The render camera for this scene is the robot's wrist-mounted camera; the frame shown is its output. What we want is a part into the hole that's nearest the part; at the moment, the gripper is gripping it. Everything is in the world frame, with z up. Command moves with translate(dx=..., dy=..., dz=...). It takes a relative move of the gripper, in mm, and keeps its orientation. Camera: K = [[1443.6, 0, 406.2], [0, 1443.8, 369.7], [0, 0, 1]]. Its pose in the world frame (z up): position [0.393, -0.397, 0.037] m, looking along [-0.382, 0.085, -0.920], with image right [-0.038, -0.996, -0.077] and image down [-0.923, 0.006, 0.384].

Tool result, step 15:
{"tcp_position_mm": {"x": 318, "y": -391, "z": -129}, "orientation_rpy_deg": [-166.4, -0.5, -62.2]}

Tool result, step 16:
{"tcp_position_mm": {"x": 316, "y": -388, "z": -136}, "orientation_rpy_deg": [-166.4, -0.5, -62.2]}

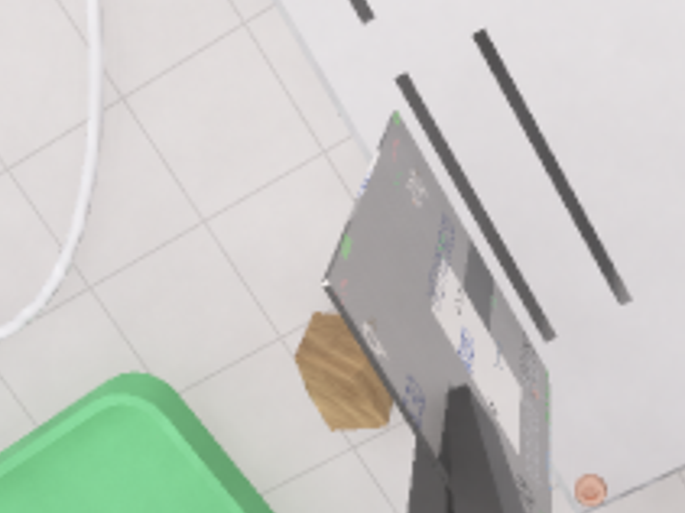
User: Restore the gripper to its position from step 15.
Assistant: translate(dx=2, dy=-3, dz=7)
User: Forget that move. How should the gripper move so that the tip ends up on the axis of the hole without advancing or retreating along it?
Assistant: translate(dx=3, dy=-1, dz=0)
